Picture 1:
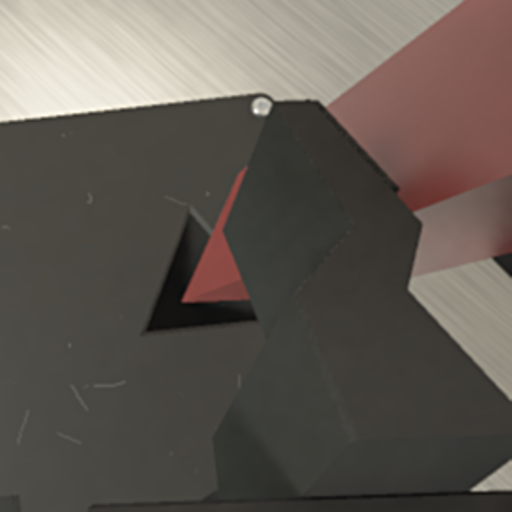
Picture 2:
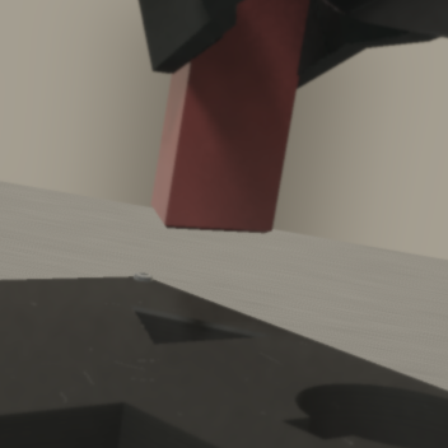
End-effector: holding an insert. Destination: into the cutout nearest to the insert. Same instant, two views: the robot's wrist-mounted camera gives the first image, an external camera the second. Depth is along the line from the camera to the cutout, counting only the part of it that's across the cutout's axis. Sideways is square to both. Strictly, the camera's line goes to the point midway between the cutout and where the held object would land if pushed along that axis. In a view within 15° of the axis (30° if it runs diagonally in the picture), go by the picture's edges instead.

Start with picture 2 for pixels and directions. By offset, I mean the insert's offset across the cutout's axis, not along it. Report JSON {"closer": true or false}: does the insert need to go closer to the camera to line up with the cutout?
{"closer": true}
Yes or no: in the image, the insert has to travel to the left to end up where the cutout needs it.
No
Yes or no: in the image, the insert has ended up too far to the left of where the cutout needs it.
Yes
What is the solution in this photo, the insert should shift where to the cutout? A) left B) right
B
